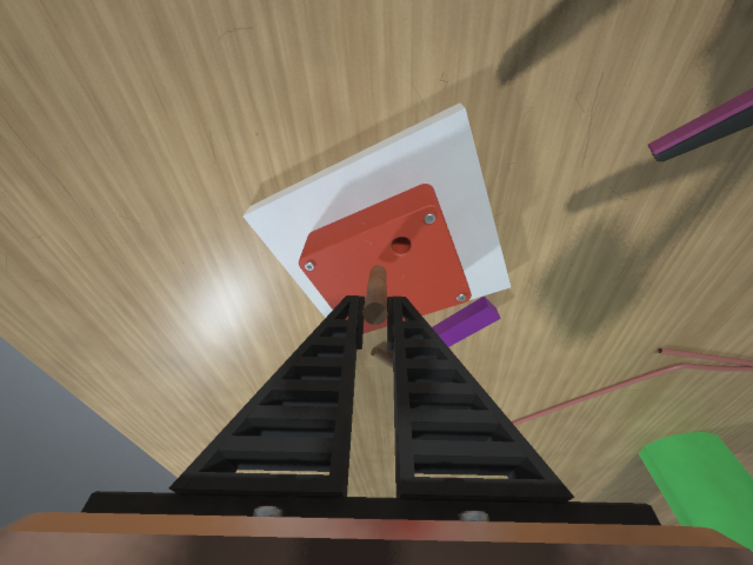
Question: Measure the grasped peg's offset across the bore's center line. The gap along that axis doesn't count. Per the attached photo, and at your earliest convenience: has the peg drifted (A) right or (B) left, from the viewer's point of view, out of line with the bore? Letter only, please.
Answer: B
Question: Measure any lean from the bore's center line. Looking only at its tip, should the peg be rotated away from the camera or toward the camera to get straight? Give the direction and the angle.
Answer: Toward the camera, 22°
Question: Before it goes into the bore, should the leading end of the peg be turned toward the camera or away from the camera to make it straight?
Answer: toward
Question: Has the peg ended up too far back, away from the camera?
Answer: Yes
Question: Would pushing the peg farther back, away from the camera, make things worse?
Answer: Yes
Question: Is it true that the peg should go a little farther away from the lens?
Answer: No
